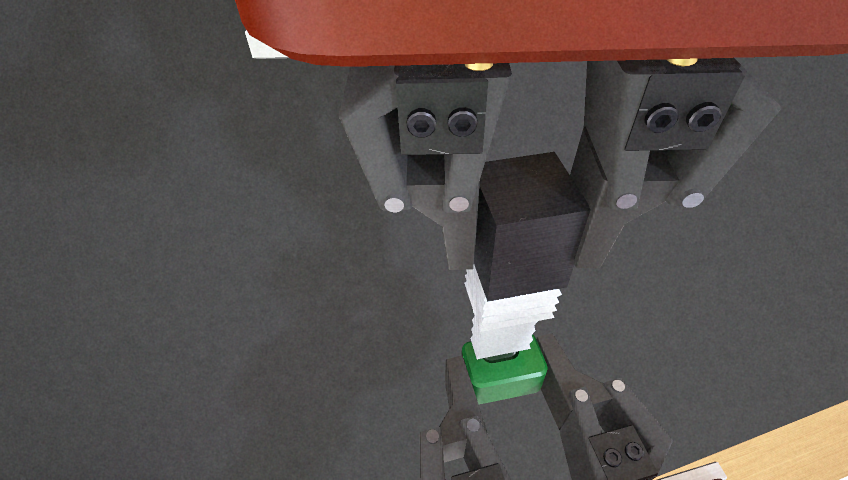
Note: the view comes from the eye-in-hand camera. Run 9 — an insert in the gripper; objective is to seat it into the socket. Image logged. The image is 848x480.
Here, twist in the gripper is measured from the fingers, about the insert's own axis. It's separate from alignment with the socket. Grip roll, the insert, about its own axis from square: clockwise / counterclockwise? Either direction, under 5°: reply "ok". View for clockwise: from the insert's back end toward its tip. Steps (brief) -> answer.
Across its tip, its midline runs from [482, 354] to [514, 348]
Square in the fingers, that would run from [482, 351] to [515, 351]
So it's rolled about 11° counterclockwise
Answer: Counterclockwise

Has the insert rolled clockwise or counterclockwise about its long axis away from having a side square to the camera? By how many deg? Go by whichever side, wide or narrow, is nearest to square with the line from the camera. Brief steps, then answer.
Across its tip, its midline runs from [482, 354] to [514, 348]
Square to the camera, that would run from [482, 348] to [515, 355]
So it's rolled about 26° counterclockwise
Answer: Counterclockwise, 26°

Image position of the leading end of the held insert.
[498, 351]

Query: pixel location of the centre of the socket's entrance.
[500, 352]

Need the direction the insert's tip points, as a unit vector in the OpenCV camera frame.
[0.03, 0.68, 0.73]

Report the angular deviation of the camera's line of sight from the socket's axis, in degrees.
30°

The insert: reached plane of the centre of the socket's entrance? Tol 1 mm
Yes

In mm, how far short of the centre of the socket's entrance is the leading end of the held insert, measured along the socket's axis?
0.2 mm

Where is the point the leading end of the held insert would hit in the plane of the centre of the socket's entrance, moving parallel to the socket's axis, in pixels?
[498, 351]

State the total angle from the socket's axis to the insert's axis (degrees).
0°
